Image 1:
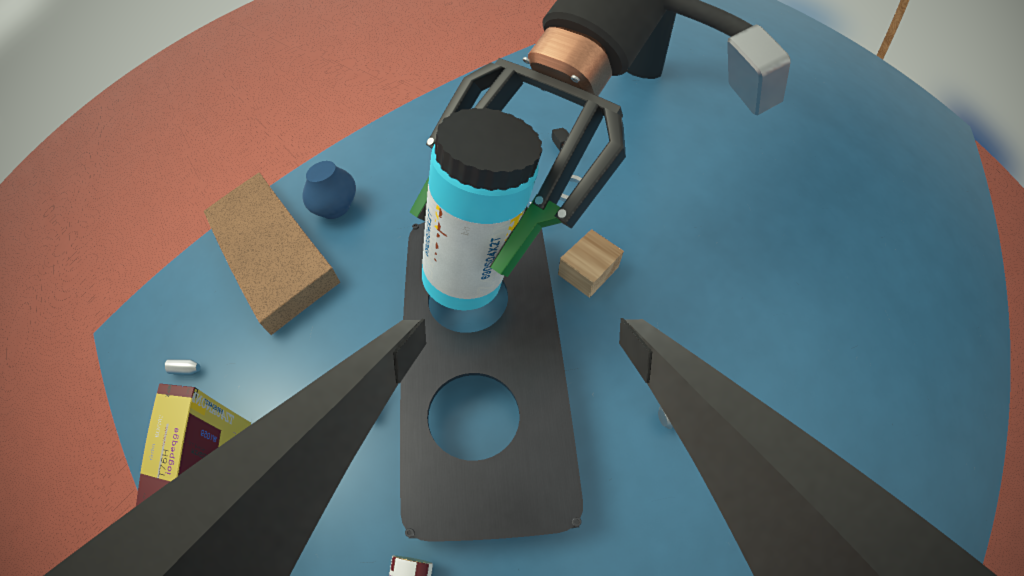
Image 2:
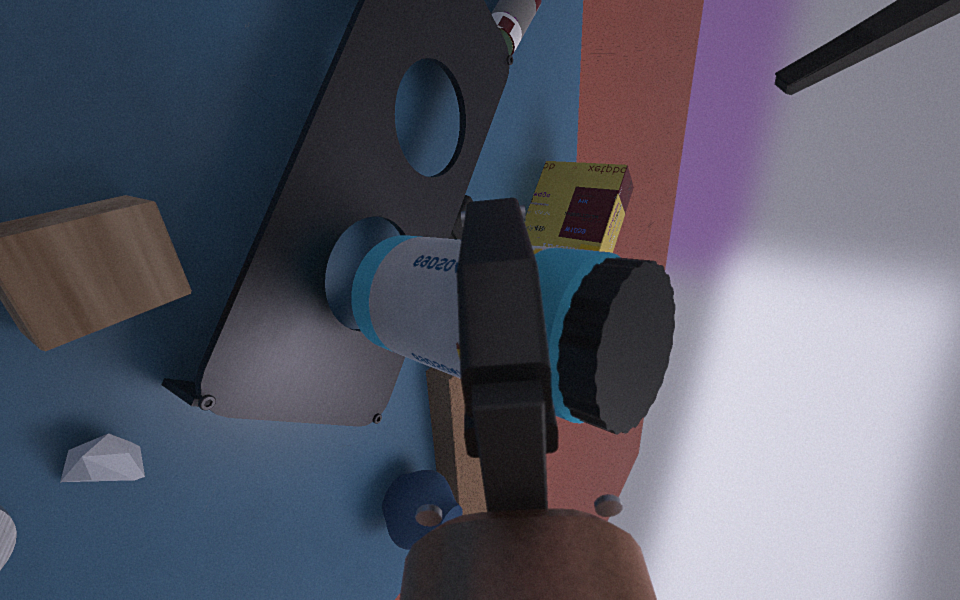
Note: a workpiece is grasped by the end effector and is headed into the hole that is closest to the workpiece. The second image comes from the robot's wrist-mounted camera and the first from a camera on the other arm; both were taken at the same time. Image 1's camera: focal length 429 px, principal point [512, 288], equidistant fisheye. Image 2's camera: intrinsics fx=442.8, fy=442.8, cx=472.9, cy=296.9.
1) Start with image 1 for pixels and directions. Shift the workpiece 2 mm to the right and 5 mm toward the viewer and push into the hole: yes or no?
No. Swing the workpiece's tail end 12° to the left, pivoting on its leading end. Then make that move, and push it straight in.
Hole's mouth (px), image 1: [467, 296]
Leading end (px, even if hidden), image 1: [461, 277]
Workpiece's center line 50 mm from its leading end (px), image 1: [470, 231]
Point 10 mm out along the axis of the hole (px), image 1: [466, 289]
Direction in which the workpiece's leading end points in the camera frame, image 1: [-0.20, 0.55, 0.81]
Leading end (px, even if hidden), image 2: [400, 292]
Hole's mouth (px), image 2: [373, 275]
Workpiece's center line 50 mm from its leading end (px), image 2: [472, 309]
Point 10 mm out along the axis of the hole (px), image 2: [387, 278]
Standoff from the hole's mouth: 18 mm
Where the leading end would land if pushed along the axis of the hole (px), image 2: [374, 285]
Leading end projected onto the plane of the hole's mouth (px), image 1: [463, 291]

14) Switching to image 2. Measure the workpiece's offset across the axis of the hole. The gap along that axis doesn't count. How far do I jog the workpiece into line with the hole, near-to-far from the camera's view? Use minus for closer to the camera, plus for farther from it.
-2 mm

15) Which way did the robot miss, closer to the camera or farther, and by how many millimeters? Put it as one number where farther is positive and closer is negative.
+2 mm
